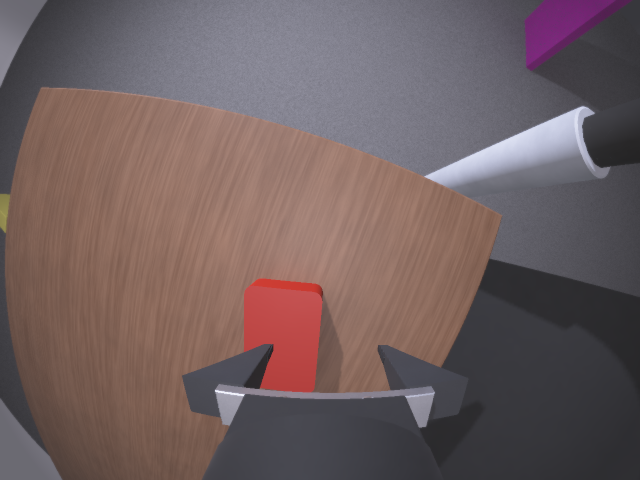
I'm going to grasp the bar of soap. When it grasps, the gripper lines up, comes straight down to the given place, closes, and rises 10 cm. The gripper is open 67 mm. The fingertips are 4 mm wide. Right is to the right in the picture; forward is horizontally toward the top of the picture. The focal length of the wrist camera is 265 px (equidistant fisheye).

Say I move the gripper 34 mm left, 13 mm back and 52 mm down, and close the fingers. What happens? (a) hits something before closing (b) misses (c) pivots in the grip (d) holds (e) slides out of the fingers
d
